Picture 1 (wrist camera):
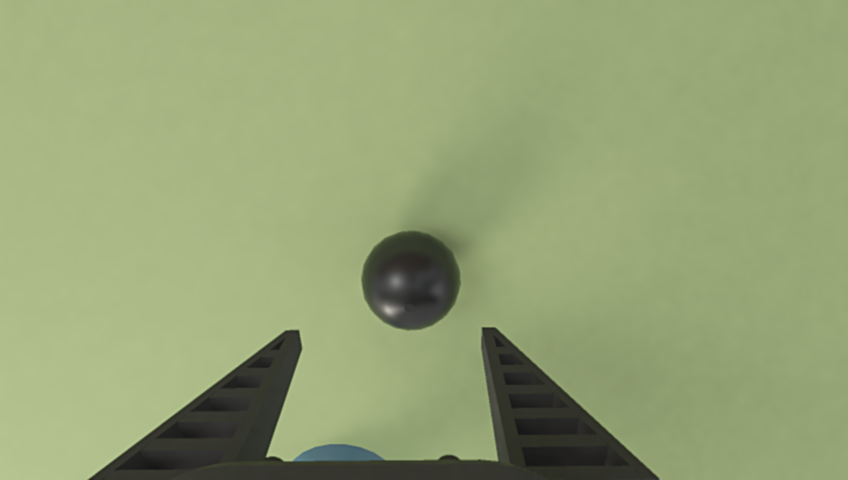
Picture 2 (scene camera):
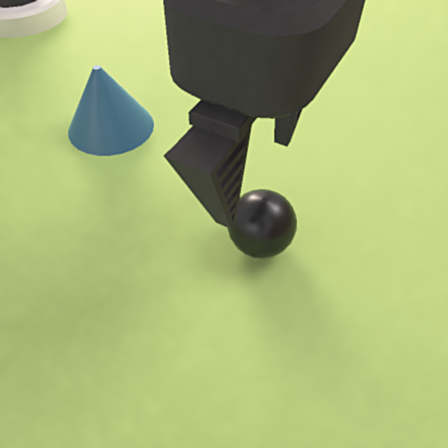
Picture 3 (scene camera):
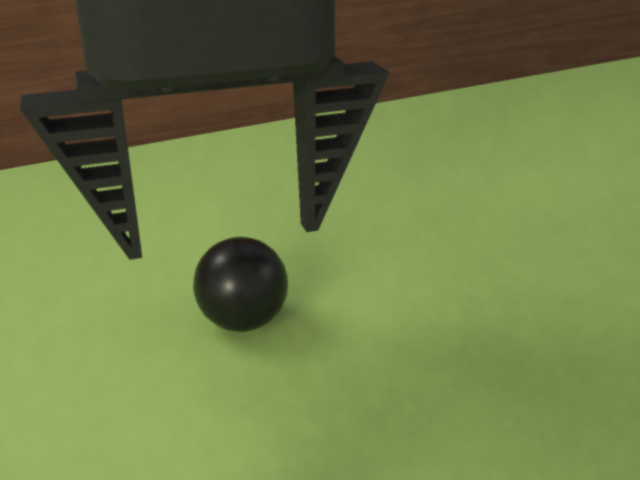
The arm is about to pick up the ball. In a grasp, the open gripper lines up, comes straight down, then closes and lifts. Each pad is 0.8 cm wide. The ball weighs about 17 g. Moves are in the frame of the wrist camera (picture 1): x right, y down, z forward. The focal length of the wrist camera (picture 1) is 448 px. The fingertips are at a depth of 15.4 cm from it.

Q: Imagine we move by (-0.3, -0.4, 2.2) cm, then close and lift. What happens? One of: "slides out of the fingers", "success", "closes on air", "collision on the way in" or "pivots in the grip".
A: slides out of the fingers

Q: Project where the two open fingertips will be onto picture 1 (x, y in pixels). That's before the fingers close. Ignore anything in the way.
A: (309, 316) and (466, 314)

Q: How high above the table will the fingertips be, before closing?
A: 2.2 cm
